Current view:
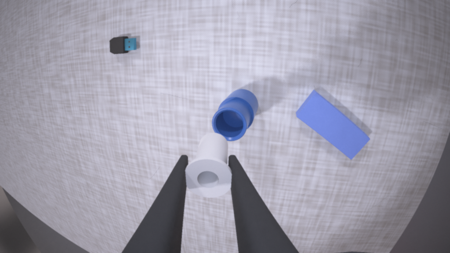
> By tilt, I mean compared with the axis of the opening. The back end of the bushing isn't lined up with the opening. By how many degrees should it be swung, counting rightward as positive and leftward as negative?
-12°

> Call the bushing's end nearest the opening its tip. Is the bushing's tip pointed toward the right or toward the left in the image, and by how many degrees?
Toward the left, 12°

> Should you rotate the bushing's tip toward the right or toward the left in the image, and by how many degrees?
Toward the right, 12°

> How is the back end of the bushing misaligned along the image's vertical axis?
Tilted down

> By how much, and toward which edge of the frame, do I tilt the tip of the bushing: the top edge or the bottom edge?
3° toward the bottom edge
